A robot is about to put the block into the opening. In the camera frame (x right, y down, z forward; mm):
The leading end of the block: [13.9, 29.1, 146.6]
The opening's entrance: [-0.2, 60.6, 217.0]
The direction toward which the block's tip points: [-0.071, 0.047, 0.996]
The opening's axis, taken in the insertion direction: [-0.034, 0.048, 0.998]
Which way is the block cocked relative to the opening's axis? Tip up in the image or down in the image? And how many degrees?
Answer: 0.1° up
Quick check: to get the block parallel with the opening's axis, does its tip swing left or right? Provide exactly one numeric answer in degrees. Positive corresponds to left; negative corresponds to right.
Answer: -2.2
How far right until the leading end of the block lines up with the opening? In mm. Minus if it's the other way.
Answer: -12
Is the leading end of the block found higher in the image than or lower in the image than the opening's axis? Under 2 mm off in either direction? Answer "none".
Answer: Higher
